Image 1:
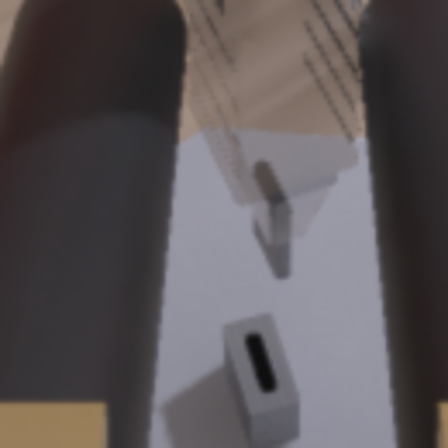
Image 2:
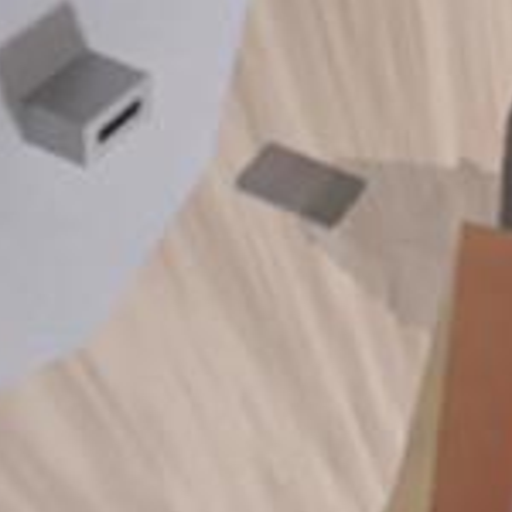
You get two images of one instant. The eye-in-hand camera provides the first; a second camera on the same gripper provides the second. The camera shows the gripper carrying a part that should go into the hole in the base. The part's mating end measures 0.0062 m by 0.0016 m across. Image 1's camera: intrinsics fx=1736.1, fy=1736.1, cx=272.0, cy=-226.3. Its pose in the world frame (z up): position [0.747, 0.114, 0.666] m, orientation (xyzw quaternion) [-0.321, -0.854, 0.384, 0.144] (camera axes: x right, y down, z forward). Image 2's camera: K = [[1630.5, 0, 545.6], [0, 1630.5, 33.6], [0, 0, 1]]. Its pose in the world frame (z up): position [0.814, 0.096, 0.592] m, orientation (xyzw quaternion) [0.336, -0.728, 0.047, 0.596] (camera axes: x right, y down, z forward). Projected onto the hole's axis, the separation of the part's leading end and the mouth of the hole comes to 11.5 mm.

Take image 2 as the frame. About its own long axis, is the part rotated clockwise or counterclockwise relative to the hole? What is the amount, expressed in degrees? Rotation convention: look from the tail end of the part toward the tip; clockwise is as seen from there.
counterclockwise, 6°
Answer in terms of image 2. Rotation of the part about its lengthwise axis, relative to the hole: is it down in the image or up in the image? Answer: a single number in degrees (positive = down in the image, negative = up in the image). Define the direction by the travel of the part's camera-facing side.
+6
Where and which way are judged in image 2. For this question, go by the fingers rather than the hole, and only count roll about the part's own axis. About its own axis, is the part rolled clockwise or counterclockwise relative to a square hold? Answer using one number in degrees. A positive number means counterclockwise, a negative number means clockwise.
+23
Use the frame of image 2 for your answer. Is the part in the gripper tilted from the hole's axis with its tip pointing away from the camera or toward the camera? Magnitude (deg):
0°
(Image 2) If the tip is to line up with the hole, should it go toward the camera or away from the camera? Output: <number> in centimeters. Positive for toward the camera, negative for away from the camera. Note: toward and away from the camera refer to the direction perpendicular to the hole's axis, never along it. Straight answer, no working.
+0.41
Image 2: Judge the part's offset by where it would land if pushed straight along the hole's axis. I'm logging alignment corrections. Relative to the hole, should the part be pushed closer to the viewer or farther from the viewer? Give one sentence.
It should be pushed closer to the viewer.
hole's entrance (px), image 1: (260,362)
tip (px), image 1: (272,252)
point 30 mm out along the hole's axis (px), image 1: (259,166)
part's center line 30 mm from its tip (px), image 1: (272,34)
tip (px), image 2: (253,164)
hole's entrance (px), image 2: (119,121)
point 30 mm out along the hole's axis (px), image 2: (419,247)
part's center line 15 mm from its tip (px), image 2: (401,227)
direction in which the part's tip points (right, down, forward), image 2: [-0.90, -0.33, 0.28]
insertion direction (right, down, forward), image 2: [-0.90, -0.33, 0.28]
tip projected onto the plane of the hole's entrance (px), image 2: (145,119)
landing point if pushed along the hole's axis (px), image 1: (272,322)
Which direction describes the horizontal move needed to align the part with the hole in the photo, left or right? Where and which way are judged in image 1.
Left
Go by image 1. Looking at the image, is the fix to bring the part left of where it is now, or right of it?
The fix is to bring it left.
